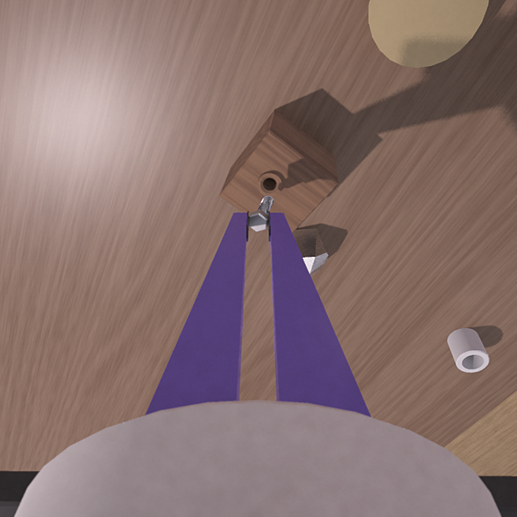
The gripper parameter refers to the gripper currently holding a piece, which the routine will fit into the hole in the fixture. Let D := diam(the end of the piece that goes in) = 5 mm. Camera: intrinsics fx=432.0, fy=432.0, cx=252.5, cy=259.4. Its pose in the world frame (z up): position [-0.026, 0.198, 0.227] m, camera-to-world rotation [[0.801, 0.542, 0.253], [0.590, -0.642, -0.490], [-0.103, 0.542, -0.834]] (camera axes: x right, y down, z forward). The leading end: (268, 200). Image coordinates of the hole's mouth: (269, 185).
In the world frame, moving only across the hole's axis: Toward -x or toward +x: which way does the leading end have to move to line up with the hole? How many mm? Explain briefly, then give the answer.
Move to the right ≈ -0.6 mm, along [0.88, 0.47, 0.00]
Move away from the viewer ≈ -3.1 mm, along [0.47, -0.88, 0.00]
x: -0.6 × 0.88 + -3.1 × 0.47 = -2.0 mm
=> -x, 2.0 mm

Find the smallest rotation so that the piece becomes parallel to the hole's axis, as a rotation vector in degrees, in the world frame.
[-4, 6, 0]

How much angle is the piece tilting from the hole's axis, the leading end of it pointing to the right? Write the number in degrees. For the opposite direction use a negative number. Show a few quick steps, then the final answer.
Leading end at (268, 200)
20 mm back along its center line: (258, 220)
If it were straight, that would be at (264, 221)
The difference has a component of 6.2 px to the left
At about 2.45 px/mm, that's 6.2 / 2.45 = 2.5 mm
Its back end leans asin(2.5 / 20) = 7° that way, so its leading end points to the right
=> 7

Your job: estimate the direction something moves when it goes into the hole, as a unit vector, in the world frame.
[0.00, 0.00, -1.00]

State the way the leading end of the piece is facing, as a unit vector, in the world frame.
[0.10, 0.07, -0.99]

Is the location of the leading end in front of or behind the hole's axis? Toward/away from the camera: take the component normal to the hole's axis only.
behind

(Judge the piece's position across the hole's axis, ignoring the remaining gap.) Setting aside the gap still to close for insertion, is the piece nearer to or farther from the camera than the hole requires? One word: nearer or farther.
farther

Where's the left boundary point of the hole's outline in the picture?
(262, 184)

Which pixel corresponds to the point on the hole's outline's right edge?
(276, 186)

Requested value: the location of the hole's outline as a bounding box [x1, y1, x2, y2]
[262, 178, 276, 191]

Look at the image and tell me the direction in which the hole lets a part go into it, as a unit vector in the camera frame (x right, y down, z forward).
[0.10, -0.54, 0.83]

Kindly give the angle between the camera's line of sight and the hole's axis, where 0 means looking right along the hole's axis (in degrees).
23°

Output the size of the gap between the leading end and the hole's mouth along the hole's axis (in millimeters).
9.8 mm

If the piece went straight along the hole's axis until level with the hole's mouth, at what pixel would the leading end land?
(269, 191)

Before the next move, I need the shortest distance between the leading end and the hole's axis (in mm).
3.1 mm

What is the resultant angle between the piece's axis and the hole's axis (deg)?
7°
